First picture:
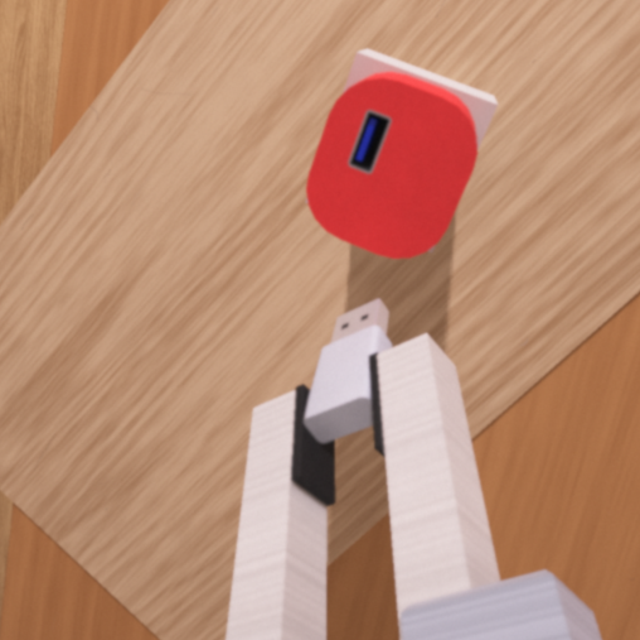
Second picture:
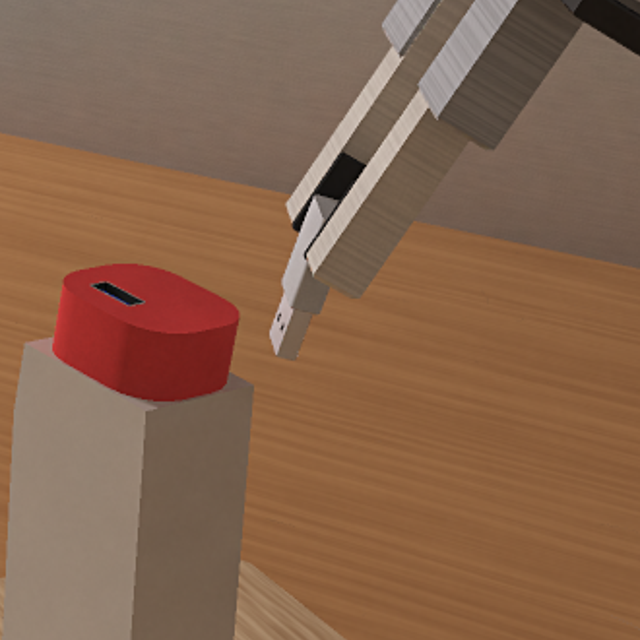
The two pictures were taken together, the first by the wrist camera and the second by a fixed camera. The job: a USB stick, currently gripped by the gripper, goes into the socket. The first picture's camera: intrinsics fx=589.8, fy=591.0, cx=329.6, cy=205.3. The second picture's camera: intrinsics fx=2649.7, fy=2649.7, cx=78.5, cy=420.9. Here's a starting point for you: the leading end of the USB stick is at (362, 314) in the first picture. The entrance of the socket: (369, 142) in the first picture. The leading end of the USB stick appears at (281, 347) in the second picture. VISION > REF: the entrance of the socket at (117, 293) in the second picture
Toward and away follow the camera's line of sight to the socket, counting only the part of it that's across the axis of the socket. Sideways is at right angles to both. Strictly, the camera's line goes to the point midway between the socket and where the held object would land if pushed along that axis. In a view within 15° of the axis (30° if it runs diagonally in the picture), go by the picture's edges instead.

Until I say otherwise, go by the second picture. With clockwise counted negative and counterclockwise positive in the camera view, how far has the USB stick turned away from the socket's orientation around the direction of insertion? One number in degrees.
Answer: -39°
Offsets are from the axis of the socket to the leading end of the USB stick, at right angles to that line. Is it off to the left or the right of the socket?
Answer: right
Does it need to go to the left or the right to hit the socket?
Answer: left
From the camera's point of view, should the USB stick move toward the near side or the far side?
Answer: Toward the far side.
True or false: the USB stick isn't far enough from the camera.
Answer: True
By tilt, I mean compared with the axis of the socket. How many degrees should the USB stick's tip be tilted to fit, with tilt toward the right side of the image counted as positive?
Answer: 8°
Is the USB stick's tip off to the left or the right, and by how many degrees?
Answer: The left, 8°
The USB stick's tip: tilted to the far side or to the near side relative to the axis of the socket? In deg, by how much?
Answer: far side, 1°
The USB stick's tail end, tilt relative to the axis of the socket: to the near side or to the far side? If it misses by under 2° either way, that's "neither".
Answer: neither
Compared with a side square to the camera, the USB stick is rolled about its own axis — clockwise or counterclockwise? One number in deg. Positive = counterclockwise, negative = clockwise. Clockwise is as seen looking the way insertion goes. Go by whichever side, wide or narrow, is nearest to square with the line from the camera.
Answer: 16
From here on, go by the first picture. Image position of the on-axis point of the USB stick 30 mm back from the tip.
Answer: (345, 407)
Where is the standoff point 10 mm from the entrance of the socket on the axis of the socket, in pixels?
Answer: (362, 151)
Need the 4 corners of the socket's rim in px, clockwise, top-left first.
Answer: (368, 111), (390, 119), (370, 172), (349, 164)
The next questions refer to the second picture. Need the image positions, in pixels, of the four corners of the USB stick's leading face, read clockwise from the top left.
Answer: (268, 333), (287, 338), (295, 362), (275, 357)
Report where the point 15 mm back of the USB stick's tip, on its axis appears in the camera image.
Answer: (304, 286)
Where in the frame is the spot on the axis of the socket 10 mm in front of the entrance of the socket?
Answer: (124, 252)
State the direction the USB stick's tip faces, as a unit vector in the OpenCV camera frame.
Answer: [-0.29, 0.86, 0.41]
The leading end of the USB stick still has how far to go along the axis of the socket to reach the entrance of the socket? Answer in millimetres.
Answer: 0.6 mm
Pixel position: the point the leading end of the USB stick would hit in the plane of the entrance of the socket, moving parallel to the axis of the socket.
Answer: (281, 350)
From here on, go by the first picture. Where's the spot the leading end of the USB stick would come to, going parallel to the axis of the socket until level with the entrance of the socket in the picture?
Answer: (363, 313)
